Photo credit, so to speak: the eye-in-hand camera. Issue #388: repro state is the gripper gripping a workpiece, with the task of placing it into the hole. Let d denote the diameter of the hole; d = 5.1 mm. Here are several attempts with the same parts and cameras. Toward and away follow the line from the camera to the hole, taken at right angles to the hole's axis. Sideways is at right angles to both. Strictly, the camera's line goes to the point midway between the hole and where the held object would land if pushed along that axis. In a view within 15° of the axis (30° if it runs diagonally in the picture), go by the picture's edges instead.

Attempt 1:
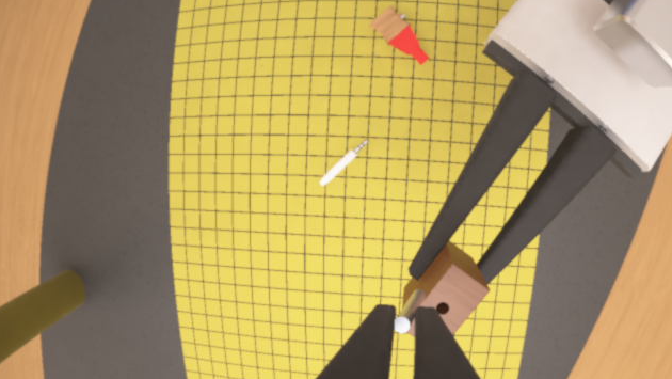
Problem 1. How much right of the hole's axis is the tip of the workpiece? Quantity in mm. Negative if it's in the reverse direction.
-9
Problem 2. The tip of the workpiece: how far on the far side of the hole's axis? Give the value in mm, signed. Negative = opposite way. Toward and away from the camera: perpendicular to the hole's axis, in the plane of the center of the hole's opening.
-7
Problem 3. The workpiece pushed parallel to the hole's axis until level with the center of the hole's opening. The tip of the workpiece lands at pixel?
(418, 294)
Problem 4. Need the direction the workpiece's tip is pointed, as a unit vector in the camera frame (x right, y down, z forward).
[0.16, -0.09, 0.98]
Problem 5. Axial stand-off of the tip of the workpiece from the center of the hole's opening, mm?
1 mm

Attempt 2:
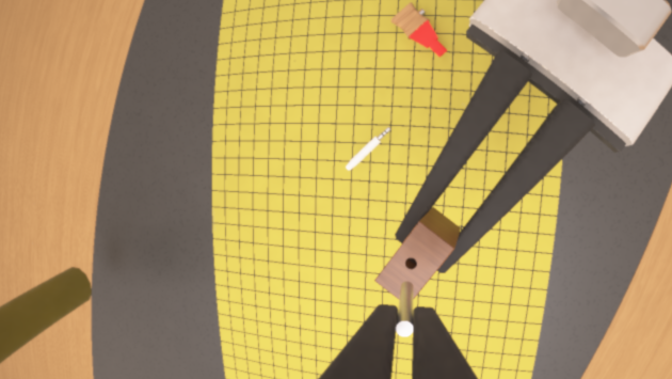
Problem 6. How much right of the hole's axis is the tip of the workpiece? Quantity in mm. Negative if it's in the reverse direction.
4
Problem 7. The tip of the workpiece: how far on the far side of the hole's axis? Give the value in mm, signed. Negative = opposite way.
3
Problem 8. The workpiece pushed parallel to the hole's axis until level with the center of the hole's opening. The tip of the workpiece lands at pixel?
(415, 273)
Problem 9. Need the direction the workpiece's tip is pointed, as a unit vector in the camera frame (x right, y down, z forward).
[0.02, -0.20, 0.98]
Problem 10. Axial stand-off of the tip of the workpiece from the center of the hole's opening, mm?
20 mm

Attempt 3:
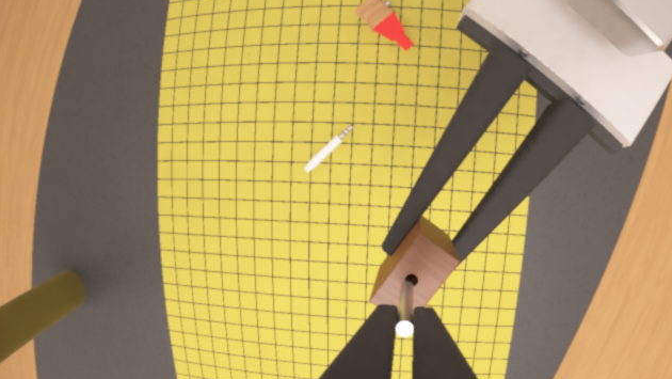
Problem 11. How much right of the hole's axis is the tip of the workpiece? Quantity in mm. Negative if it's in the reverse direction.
-2
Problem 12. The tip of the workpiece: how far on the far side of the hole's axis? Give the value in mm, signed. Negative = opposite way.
3
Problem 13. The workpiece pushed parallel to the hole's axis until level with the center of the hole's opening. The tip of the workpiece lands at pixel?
(407, 287)
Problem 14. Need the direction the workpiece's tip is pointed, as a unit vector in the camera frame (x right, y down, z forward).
[0.02, -0.20, 0.98]
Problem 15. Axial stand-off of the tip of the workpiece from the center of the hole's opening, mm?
0 mm

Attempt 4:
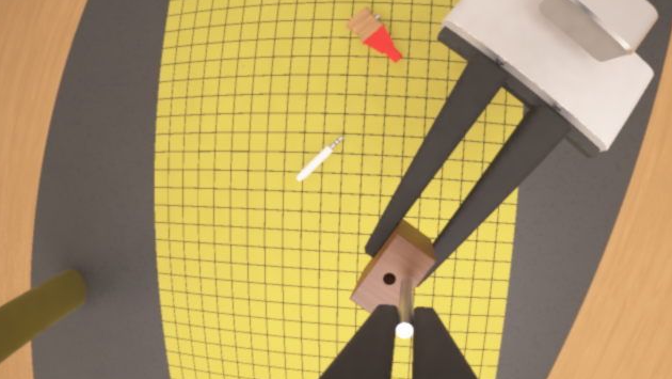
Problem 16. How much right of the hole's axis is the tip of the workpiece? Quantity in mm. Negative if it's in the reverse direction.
7
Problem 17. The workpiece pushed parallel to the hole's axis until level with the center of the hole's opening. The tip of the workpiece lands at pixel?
(407, 279)
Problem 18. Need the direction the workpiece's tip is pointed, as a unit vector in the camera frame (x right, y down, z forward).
[0.02, -0.25, 0.97]
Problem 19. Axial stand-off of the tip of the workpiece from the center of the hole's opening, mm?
6 mm

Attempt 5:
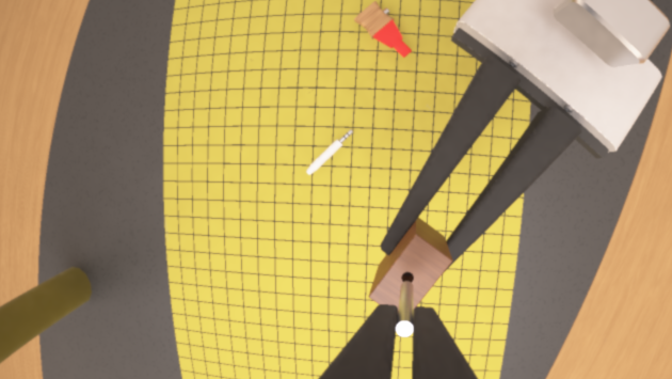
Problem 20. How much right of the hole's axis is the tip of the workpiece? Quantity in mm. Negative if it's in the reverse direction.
0
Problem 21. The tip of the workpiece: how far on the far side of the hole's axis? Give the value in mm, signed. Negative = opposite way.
0
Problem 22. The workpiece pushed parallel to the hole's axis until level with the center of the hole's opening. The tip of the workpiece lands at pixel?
(407, 277)
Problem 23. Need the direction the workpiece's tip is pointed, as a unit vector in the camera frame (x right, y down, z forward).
[0.02, -0.20, 0.98]
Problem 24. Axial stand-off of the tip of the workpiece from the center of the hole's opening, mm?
12 mm

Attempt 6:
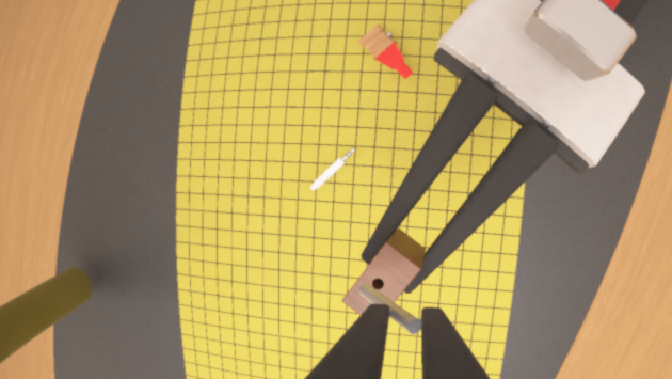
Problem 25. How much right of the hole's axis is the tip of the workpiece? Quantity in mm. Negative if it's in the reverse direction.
-1
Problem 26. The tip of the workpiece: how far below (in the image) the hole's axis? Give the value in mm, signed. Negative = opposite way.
-3
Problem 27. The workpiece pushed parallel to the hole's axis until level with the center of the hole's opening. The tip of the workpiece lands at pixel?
(374, 276)
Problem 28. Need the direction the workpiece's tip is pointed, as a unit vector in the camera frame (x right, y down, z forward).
[-0.46, -0.17, 0.87]
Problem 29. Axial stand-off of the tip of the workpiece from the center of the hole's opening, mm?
23 mm

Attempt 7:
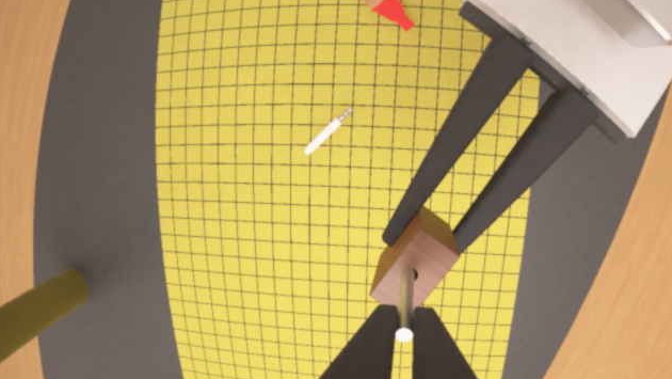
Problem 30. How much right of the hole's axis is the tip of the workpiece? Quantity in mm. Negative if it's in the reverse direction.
-1
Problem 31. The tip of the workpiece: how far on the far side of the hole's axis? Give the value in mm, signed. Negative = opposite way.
-1
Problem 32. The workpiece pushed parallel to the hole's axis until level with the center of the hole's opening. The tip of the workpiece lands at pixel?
(408, 273)
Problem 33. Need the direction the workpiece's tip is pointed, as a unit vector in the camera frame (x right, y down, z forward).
[0.03, -0.39, 0.92]
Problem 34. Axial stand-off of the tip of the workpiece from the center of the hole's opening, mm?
0 mm

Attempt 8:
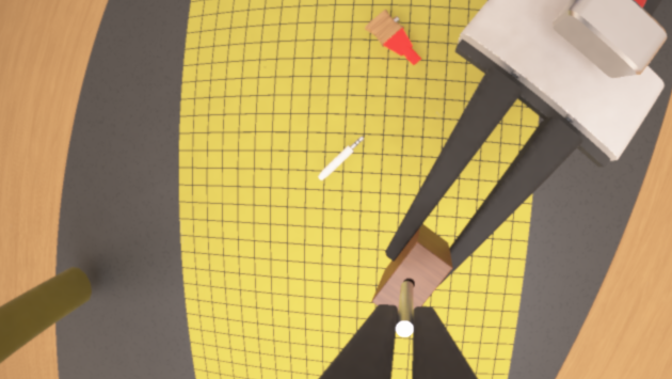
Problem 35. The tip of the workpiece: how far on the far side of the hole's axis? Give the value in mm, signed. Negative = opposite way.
-4
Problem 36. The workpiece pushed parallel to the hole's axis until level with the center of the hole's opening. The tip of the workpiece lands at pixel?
(409, 274)
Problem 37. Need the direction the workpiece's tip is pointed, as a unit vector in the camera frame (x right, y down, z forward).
[0.02, -0.20, 0.98]
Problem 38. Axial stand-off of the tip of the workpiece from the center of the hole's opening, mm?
18 mm
